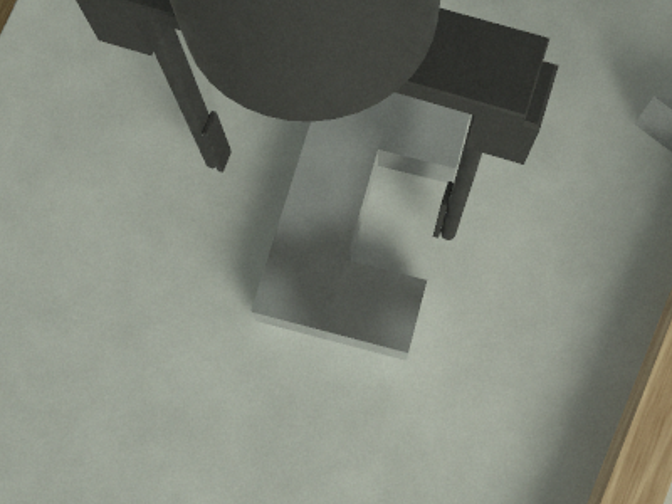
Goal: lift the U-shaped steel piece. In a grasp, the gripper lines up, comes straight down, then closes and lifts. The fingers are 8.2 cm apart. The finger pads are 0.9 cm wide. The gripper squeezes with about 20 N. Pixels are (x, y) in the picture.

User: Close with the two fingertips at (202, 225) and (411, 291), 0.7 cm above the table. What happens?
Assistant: A finger hits the U-shaped steel piece on the way in.
